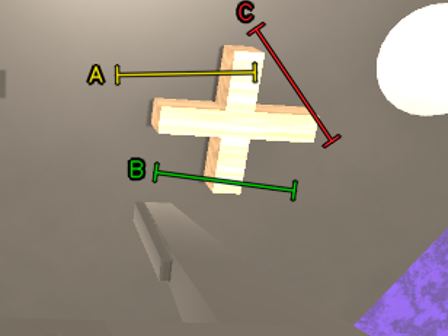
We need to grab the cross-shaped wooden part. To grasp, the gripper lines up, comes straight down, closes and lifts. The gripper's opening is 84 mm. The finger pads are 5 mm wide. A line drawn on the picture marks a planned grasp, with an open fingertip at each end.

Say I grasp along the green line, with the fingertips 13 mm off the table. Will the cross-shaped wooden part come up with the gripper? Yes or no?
Yes
